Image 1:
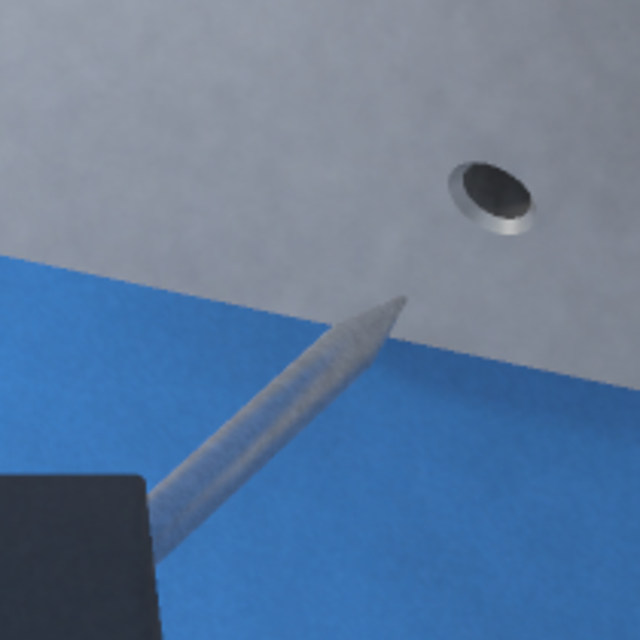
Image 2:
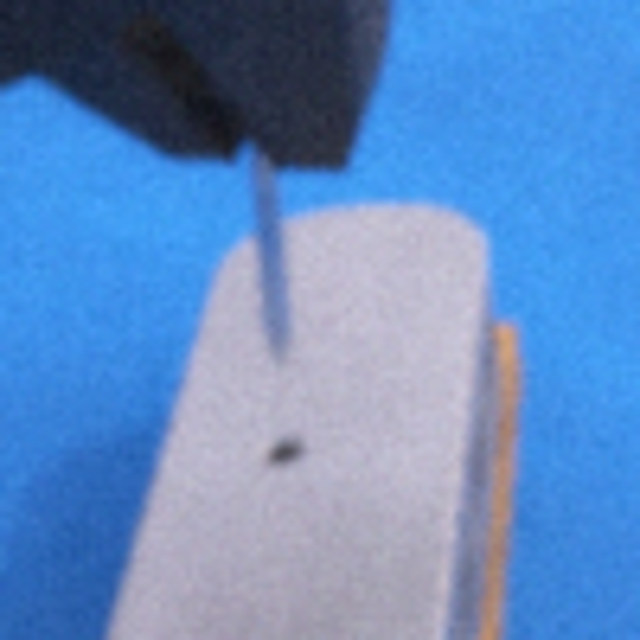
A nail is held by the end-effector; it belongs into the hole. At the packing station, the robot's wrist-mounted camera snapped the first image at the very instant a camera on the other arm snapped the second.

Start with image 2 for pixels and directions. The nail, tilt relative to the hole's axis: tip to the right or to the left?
Left

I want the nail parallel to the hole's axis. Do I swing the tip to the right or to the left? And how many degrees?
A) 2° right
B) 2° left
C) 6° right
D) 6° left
C

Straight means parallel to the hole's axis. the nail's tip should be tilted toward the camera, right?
no
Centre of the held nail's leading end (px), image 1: (404, 298)
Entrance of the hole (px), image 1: (491, 198)
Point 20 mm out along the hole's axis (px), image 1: (325, 453)
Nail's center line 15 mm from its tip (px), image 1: (216, 470)
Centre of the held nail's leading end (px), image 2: (281, 371)
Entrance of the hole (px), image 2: (283, 449)
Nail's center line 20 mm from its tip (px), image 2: (266, 188)
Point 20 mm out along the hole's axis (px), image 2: (250, 291)
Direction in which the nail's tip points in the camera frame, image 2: [0.10, 0.92, 0.39]
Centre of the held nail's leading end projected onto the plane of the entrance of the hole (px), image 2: (297, 447)
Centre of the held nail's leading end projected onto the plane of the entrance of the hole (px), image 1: (483, 177)
